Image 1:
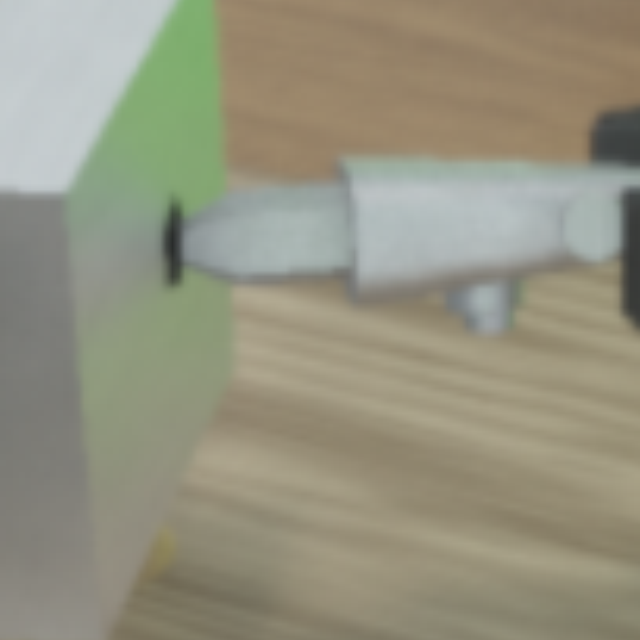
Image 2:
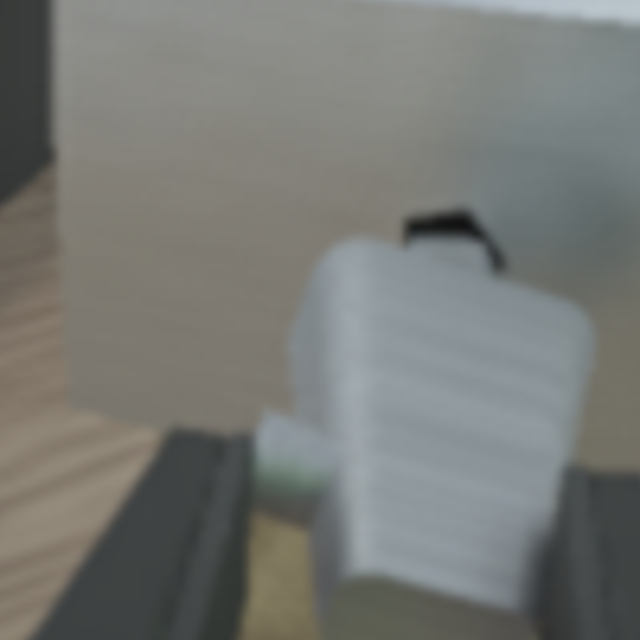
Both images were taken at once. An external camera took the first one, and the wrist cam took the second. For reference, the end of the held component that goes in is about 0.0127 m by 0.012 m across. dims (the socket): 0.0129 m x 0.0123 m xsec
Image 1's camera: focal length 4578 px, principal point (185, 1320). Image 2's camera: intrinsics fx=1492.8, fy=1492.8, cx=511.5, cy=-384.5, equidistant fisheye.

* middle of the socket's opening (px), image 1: (174, 244)
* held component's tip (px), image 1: (181, 244)
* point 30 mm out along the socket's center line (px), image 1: (399, 251)
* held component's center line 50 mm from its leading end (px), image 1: (561, 217)
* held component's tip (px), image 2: (446, 259)
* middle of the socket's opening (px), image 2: (449, 256)
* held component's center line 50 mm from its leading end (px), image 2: (433, 500)
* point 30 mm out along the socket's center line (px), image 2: (353, 368)
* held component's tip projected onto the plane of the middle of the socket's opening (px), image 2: (449, 256)
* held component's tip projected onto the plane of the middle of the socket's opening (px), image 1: (174, 244)
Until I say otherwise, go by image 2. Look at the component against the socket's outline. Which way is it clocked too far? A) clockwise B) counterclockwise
A
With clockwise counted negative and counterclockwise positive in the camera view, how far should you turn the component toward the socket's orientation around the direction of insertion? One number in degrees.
+18°
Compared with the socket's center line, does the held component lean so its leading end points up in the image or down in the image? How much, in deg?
up, 1°
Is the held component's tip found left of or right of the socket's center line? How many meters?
0.0000 m
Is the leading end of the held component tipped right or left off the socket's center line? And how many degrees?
left, 16°
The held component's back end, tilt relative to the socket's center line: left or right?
right
